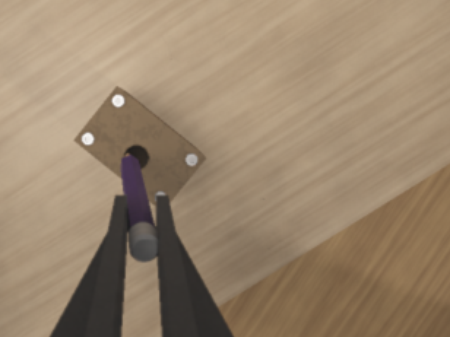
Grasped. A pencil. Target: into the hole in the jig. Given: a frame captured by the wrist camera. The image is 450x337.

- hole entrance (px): (136, 157)
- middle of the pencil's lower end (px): (127, 154)
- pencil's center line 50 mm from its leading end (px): (135, 194)
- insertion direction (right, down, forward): [0.04, -0.02, 1.00]
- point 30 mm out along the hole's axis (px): (132, 165)
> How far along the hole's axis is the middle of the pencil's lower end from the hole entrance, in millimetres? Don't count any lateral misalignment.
Unclear from nearly end-on: about 0 to 13 mm. A side view would settle it.
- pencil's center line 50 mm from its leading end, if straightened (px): (117, 168)
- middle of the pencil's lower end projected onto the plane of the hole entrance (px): (128, 152)
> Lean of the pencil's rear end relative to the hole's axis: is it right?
yes
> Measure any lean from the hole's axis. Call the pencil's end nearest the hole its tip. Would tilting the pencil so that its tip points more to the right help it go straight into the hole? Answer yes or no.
yes
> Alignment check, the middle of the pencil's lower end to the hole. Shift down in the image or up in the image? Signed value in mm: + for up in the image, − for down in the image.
-2.6
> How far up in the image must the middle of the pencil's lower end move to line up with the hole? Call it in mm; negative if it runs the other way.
-2.6
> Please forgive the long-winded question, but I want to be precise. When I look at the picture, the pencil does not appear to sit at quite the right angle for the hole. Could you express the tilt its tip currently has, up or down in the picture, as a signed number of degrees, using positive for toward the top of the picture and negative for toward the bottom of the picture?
+11°
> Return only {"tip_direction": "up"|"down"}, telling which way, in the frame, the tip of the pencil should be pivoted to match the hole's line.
{"tip_direction": "down"}
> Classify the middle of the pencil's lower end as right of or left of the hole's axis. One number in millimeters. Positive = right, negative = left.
-3.8
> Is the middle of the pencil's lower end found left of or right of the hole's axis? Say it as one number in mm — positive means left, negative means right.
3.8
